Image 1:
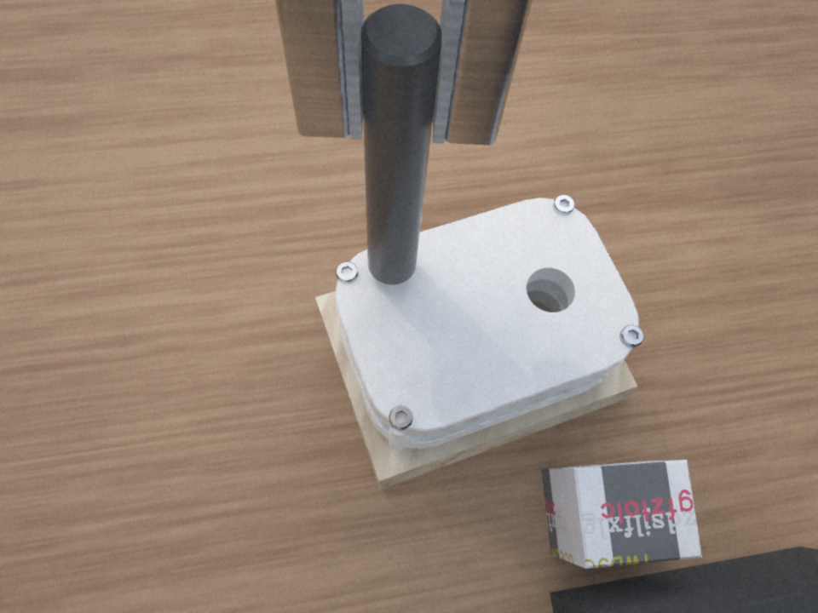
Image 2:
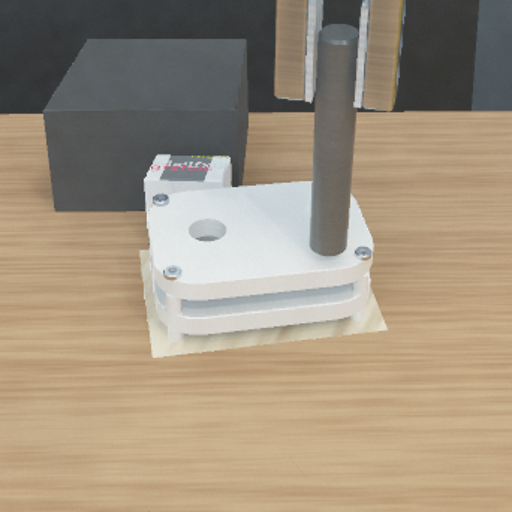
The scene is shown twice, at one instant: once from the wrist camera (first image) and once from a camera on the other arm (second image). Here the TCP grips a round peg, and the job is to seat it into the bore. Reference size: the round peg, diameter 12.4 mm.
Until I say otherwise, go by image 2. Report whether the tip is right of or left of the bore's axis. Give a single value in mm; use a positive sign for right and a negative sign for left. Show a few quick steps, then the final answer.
Tip at (328, 246), bore at (207, 230)
Gap along the axis ≈ 3.0 mm
Pushed straight in, it lands at (327, 253)
Its miss has a component of 120.4 px right
Scale that way ≈ 3.02 px/mm
Offset = 120.4 / 3.02 = 39.9 mm
Final answer: 39.9
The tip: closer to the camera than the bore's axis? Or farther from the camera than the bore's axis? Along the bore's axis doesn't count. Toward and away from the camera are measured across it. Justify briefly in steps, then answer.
Image 2: tip at (328, 246), bore at (207, 230)
Image 1: tip at (391, 264), bore at (550, 289)
Let g be the gap along the axis, d the offset away from image 2's camera, and s the offset to the right in image 2
s ≈ 39.8 mm
In image 2 it looks -6.4 mm out along the axis: 0.8 g + 0.6 d - 0.04 s = -6.4
In image 1 it looks -13.5 mm out along the axis: 0.47 g - 0.67 d - 0.58 s = -13.5
Solving: g = 3.1 mm, d = -12.1 mm
Final answer: Closer
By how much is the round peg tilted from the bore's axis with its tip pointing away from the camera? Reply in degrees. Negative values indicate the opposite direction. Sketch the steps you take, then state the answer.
If it were straight, the round peg would be seen about 53° from end-on
It's seen about 52° from end-on
Its back end leans 53 - 52 = 1° closer to the camera, so its tip points farther from the camera
Final answer: 1
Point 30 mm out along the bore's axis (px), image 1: (583, 232)
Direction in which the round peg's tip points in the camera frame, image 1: [-0.04, 0.39, 0.92]
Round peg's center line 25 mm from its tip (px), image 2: (331, 183)
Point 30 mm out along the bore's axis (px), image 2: (205, 154)
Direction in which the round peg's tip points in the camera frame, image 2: [-0.04, 0.81, 0.59]
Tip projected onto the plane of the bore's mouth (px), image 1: (391, 269)
